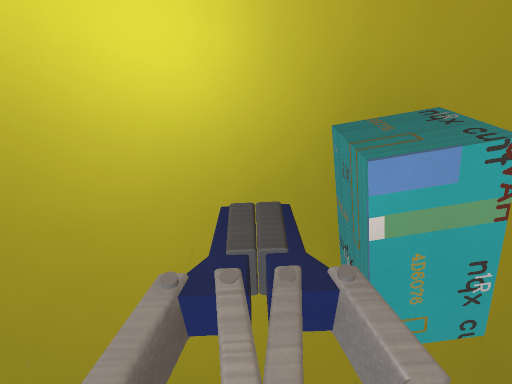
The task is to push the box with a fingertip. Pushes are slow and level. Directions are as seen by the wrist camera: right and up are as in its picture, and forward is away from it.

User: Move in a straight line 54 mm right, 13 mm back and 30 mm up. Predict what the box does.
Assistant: It slides, and turns clockwise by about 45° (seen from above).

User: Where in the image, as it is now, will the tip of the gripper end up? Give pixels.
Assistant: (425, 133)

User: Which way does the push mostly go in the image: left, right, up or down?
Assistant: right

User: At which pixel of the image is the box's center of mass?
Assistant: (405, 227)

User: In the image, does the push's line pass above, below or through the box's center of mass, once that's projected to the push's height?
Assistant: Above it

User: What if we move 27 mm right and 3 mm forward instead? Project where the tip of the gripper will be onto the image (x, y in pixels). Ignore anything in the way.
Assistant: (329, 223)
